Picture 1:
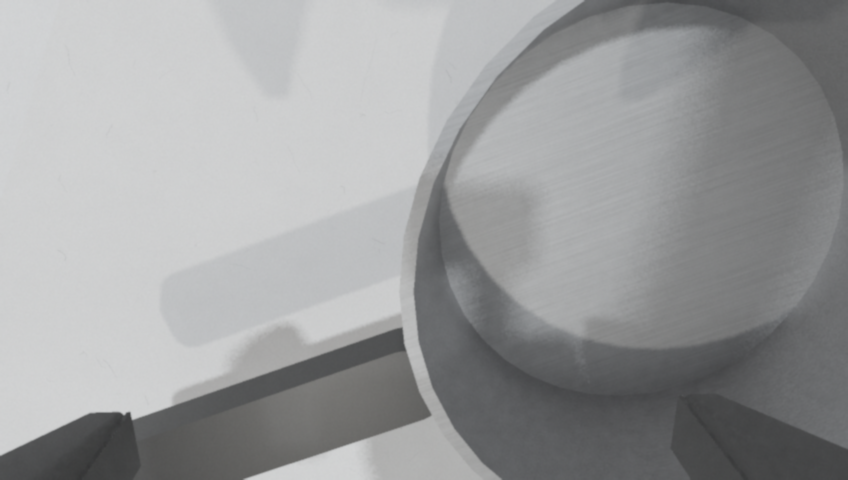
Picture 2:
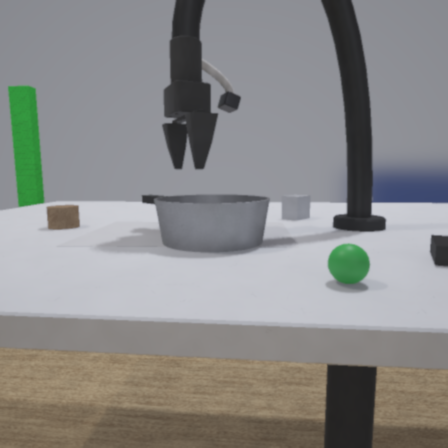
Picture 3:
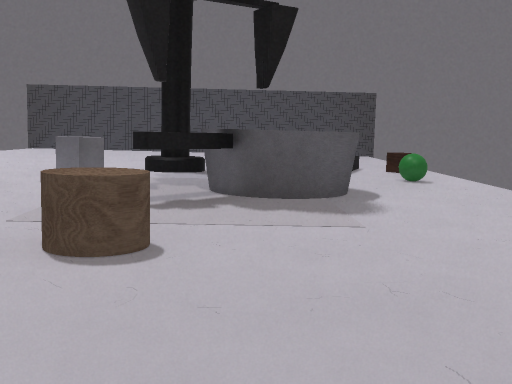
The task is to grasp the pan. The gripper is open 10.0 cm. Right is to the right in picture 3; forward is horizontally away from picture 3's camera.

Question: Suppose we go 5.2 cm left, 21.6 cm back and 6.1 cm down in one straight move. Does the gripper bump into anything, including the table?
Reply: No.
